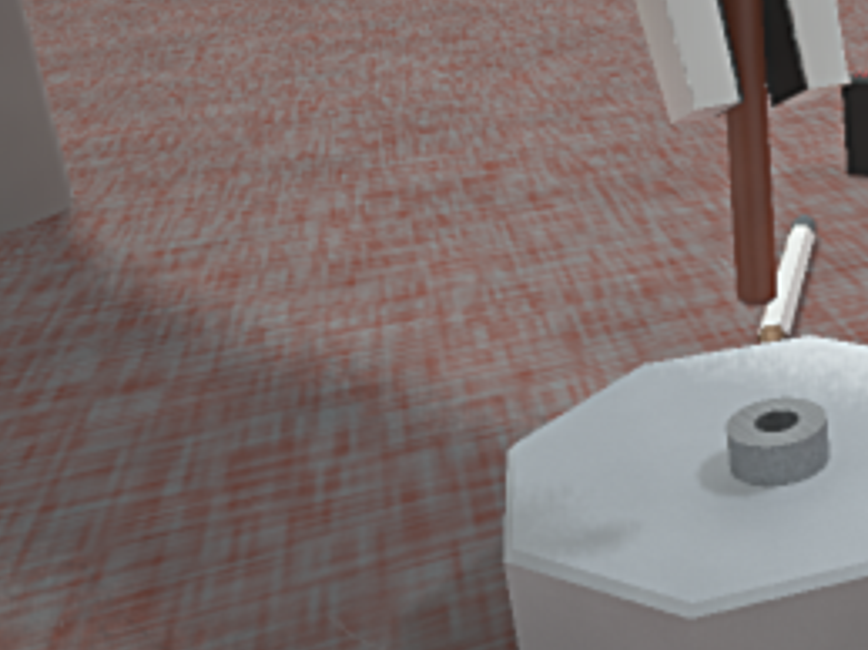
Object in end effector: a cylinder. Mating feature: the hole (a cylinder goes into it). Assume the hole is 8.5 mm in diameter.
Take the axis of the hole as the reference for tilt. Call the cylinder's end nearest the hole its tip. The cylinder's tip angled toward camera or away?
toward

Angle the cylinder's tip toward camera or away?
away

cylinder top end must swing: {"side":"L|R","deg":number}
{"side":"L","deg":2}

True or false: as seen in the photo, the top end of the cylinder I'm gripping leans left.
False

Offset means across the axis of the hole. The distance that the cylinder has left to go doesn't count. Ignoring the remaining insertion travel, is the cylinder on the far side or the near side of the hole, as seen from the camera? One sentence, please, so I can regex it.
It is on the near side.

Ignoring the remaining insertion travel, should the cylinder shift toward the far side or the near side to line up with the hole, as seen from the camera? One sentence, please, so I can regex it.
It should shift toward the far side.

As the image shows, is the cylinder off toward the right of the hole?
No
